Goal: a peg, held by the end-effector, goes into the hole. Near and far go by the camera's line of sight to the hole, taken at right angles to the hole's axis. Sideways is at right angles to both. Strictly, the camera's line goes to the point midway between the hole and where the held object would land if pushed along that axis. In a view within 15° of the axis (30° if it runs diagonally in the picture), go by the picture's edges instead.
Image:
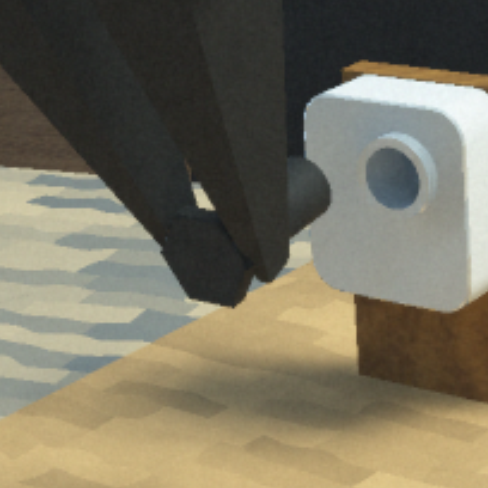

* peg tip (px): (303, 186)
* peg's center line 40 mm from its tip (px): (204, 260)
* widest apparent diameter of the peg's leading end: 66 px
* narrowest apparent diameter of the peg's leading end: 47 px
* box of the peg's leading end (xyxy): [276, 156, 331, 216]
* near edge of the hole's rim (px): (415, 167)
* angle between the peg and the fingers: 73.9°
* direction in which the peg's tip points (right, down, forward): [0.55, -0.37, 0.75]
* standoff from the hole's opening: 38 mm
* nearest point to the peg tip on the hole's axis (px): (306, 223)
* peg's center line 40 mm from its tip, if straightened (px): (201, 236)
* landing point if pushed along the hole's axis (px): (390, 144)
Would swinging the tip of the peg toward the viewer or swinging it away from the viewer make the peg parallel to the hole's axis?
away
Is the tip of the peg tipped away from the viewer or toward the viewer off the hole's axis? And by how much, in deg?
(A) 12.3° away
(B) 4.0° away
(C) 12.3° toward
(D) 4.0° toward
D
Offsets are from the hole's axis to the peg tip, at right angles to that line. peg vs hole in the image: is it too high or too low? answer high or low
high
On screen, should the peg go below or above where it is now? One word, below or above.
below
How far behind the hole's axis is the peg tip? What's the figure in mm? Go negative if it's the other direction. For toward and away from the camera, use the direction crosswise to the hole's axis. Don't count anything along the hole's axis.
-4
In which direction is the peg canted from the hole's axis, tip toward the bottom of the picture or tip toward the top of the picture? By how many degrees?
up, 7.2°
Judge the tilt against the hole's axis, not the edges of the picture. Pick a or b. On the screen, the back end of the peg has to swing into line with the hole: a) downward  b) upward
b
